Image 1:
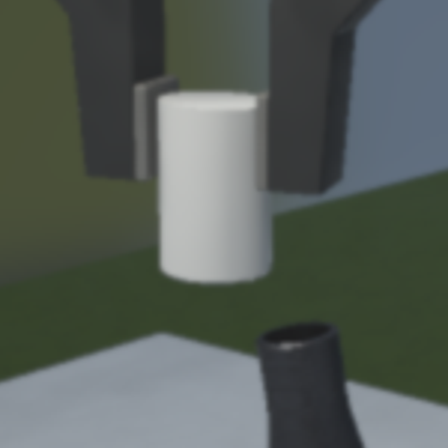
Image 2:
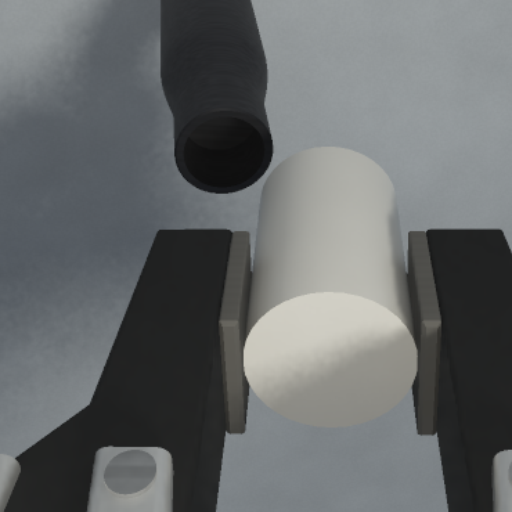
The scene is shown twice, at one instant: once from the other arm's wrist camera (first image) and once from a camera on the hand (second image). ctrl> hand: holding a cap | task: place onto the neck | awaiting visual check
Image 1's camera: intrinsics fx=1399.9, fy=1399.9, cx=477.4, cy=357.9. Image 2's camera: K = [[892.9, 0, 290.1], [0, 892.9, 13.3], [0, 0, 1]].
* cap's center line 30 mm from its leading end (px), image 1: (215, 109)
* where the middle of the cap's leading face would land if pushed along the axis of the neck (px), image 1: (228, 334)
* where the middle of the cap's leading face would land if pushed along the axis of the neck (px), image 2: (314, 158)
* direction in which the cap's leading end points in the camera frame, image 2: [0.03, -0.38, 0.92]
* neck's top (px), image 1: (296, 333)
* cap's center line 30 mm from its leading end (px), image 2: (330, 352)
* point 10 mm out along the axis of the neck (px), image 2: (228, 187)
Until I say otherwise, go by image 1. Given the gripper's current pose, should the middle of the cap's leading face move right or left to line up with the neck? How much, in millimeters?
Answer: right, 13 mm
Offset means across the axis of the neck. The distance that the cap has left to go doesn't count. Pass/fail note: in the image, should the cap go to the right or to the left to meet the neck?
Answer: To the right
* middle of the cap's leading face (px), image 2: (328, 204)
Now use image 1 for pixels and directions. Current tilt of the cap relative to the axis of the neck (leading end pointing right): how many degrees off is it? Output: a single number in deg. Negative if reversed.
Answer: -9
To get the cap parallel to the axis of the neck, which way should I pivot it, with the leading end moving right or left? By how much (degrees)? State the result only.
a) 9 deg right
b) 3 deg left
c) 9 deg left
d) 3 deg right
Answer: a
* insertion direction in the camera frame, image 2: [-0.13, -0.37, 0.92]
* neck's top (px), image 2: (224, 152)
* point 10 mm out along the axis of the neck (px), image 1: (288, 282)
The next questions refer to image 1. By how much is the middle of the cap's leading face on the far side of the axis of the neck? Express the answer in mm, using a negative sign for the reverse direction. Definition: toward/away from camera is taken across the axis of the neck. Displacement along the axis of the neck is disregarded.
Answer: 7
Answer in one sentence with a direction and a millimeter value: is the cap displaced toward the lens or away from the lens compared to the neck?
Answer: It is displaced 7 mm away from the lens.
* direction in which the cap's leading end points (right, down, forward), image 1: [-0.05, 0.95, 0.32]
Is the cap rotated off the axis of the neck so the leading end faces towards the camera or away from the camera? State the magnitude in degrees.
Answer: away, 3 deg
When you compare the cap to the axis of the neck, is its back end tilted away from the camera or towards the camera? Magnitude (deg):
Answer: towards, 3 deg
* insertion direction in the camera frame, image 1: [0.11, 0.95, 0.29]
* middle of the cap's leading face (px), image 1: (216, 268)
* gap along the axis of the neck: 13 mm
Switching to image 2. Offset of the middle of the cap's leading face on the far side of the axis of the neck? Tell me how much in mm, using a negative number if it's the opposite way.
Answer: 5
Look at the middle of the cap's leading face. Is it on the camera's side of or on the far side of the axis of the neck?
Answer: far side
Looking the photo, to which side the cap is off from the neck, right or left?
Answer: Right
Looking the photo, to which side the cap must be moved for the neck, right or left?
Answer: Left
